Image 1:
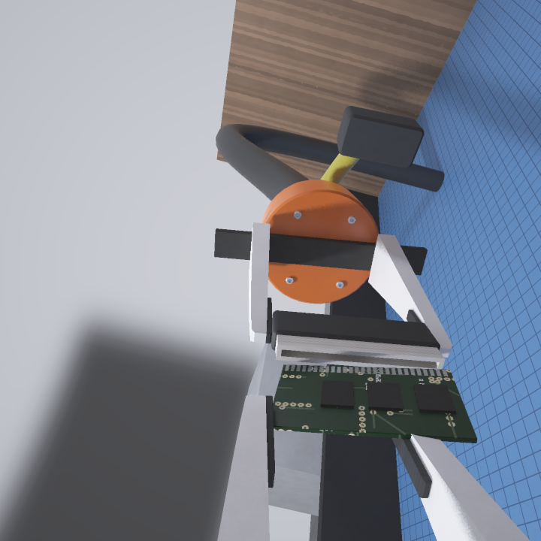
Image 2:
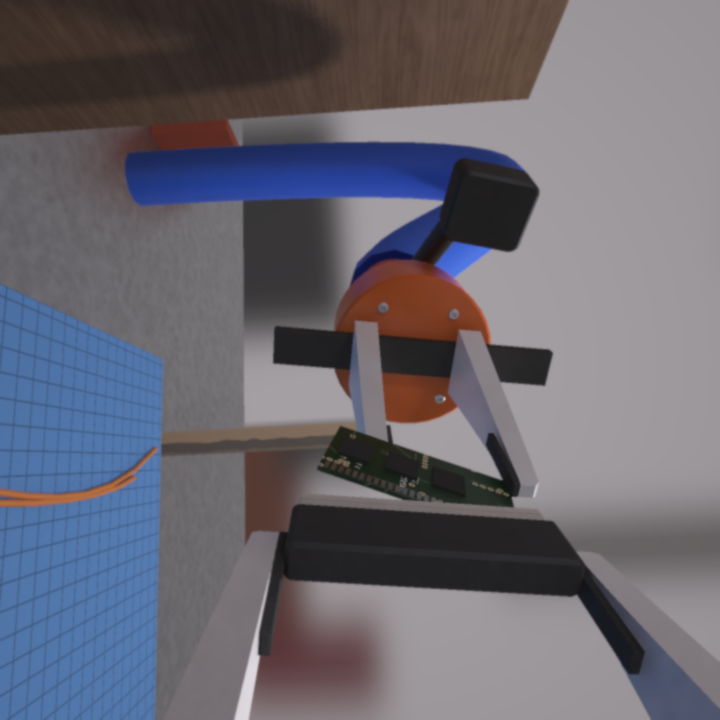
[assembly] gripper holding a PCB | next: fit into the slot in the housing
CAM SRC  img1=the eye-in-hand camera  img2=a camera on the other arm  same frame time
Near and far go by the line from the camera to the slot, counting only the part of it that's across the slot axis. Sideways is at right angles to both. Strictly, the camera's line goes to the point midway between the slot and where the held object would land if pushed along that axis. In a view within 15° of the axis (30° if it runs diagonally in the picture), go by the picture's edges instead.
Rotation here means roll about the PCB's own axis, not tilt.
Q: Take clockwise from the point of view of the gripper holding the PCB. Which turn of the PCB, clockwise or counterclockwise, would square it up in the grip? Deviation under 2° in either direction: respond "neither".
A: clockwise
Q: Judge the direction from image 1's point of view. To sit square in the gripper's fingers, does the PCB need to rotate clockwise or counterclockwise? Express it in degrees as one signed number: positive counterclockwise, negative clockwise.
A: -11
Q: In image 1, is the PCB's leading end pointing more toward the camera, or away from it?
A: away
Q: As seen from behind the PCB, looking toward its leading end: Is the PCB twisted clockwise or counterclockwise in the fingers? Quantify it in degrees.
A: counterclockwise, 11°
